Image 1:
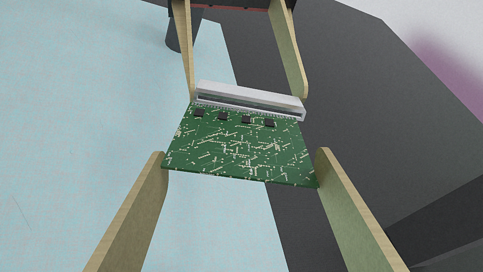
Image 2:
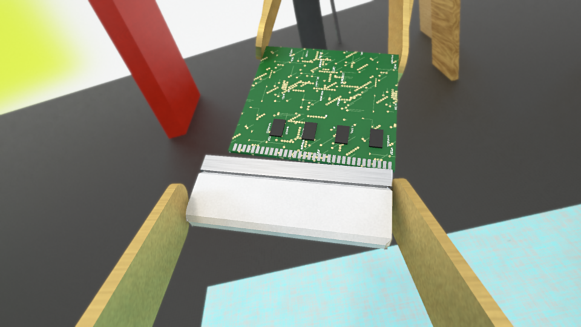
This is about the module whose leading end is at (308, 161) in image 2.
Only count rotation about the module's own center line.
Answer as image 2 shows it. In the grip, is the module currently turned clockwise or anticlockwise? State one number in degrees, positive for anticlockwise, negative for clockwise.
+10
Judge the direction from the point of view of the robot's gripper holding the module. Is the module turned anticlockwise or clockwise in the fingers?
clockwise
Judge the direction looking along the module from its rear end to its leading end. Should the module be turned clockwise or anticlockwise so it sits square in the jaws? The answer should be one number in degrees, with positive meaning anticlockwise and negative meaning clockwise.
+10
